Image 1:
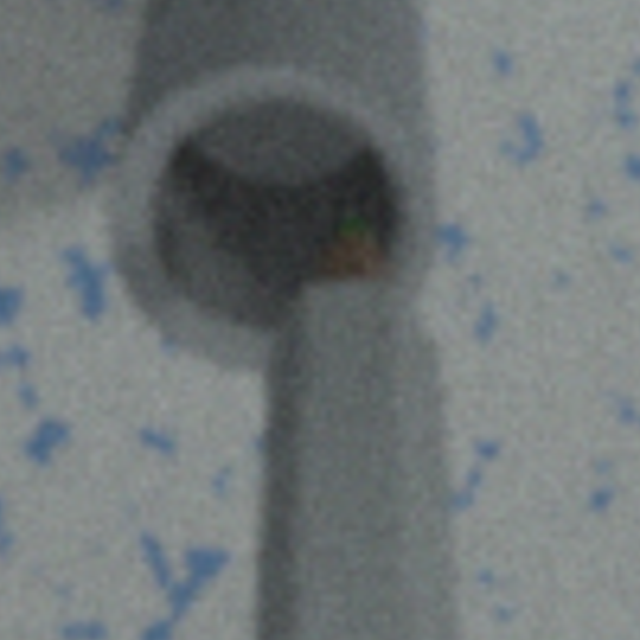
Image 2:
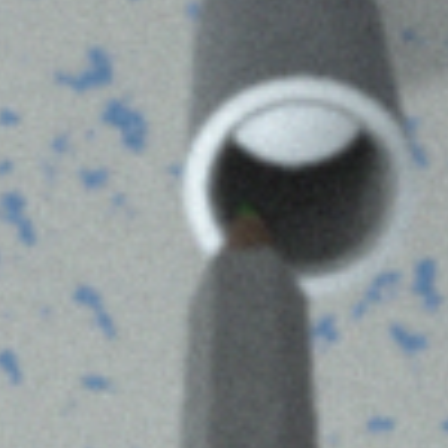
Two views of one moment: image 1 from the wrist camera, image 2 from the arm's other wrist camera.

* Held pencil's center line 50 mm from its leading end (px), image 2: [249, 429]
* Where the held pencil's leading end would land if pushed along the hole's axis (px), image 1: [352, 210]
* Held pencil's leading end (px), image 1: [352, 224]
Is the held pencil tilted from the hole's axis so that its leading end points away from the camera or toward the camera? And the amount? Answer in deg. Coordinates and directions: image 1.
0.0°
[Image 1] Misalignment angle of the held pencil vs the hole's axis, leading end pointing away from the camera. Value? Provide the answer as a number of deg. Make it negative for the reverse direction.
0.0
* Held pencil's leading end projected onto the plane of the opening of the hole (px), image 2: [246, 199]
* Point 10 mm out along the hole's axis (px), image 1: [270, 274]
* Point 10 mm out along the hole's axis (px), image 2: [304, 224]
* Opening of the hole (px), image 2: [301, 189]
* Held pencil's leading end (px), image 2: [246, 209]
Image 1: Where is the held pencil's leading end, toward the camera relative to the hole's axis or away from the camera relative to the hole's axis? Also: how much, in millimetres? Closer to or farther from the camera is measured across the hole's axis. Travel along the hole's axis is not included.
Toward, 1.2 mm
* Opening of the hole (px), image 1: [273, 224]
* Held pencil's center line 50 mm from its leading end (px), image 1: [355, 536]
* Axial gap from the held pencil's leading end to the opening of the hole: 2.9 mm
